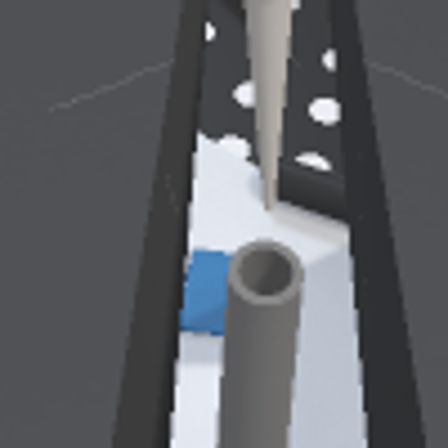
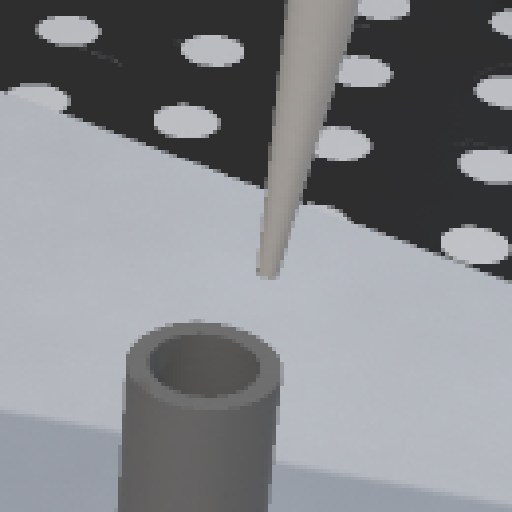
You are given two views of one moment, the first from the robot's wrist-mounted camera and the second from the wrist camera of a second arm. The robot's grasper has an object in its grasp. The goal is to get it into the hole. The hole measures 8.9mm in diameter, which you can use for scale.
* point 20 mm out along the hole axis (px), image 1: (273, 173)
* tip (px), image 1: (268, 208)
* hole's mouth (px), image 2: (204, 364)
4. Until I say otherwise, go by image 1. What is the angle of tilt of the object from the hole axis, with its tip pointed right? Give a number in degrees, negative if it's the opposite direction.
4
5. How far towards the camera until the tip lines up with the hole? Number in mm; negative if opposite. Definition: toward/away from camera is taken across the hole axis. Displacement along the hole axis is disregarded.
4.3
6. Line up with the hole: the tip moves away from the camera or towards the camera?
towards
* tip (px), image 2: (267, 273)
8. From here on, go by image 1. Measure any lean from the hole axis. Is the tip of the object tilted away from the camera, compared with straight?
No
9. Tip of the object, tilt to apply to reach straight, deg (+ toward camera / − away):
-6°
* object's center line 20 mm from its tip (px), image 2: (315, 37)
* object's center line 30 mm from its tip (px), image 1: (268, 43)
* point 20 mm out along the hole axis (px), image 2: (221, 144)
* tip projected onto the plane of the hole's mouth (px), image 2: (258, 365)
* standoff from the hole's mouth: 8.7 mm
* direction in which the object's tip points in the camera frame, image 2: [-0.15, 0.82, 0.55]
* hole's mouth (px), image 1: (265, 271)
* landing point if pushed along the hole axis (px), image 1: (265, 249)
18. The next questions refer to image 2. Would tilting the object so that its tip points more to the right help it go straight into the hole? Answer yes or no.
yes
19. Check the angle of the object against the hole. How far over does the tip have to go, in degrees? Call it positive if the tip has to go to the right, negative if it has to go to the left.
+6°
